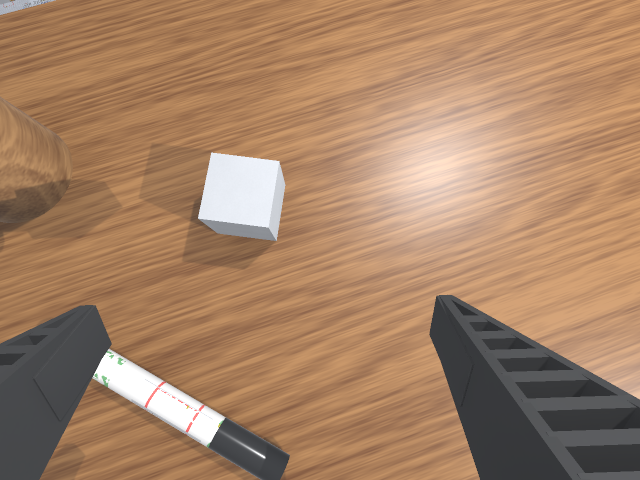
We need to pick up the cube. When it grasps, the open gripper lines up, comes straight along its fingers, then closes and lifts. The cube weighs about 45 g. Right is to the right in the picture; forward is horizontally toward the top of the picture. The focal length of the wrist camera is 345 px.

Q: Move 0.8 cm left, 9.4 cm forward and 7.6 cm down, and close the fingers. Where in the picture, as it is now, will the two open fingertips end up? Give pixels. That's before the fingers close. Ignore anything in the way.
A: [196, 135] and [359, 131]

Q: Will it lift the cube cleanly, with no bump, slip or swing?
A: No

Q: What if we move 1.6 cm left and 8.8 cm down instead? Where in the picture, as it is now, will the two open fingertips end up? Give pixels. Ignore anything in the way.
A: [177, 316] and [346, 311]

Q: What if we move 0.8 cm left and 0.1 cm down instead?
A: [76, 325] and [403, 315]
